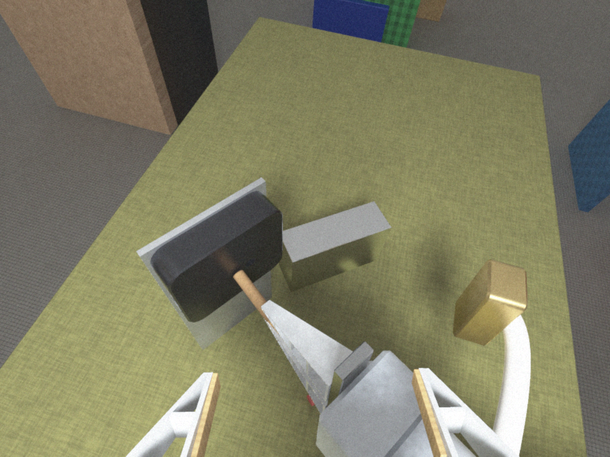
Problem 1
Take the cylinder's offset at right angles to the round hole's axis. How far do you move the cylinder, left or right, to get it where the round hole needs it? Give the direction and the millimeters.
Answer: 11.3 mm right

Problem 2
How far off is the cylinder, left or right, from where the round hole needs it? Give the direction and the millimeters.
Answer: 11.3 mm left

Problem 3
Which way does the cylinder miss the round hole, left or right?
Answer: left

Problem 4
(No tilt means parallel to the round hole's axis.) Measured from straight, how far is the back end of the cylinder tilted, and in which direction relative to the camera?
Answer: 12°, away from the camera
